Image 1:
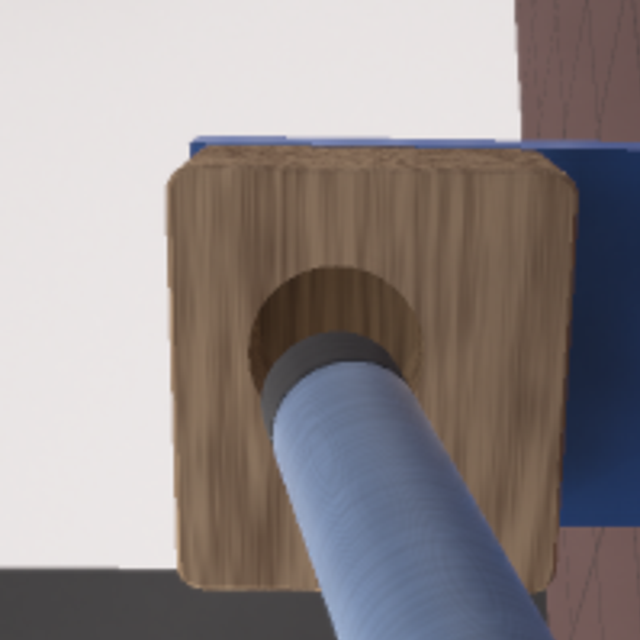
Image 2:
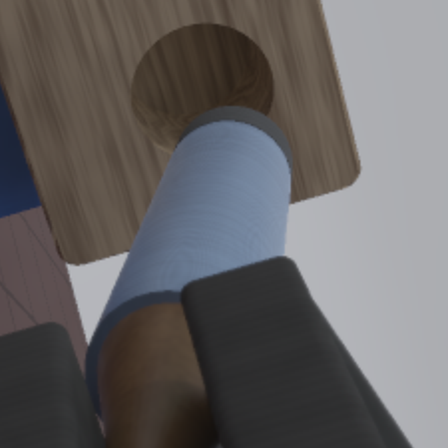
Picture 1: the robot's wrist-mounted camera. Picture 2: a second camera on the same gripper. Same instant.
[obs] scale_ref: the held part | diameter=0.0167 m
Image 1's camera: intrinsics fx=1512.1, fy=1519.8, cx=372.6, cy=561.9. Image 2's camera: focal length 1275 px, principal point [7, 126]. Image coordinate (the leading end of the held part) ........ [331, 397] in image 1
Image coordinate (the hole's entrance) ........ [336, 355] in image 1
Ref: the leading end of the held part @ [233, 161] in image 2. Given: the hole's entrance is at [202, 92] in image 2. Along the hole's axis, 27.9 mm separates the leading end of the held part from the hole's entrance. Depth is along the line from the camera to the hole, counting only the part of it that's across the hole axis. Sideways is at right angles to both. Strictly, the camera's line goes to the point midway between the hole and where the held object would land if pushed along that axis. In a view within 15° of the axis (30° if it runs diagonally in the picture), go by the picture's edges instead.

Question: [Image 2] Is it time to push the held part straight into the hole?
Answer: Not yet. Tilt the held part's rear end 10 deg to the right and 11 deg further from the camera, pivoting on its leading end. Then guide it straight in.
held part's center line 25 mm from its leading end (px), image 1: [375, 494]
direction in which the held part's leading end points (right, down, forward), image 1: [-0.20, -0.49, 0.85]
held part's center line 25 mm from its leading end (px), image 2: [219, 214]
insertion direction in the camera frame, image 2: [0.00, -0.34, 0.94]
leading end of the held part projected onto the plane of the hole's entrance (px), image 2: [204, 98]
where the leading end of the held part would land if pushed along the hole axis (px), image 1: [336, 346]
